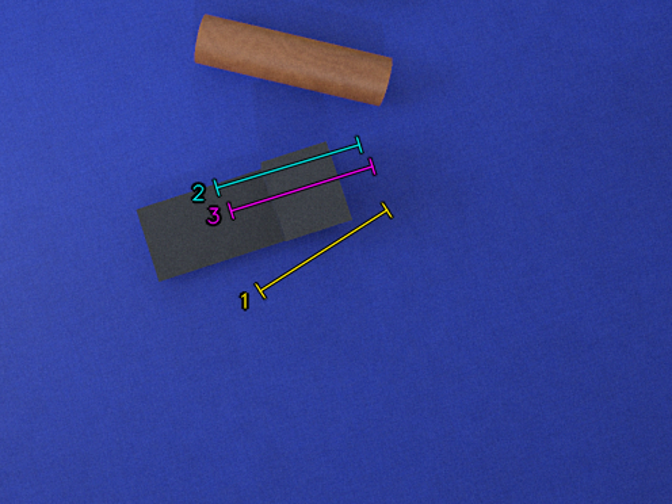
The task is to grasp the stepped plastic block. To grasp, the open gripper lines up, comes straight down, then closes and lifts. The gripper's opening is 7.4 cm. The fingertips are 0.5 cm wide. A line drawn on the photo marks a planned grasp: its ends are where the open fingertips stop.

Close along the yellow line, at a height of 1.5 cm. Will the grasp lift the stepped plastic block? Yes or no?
No
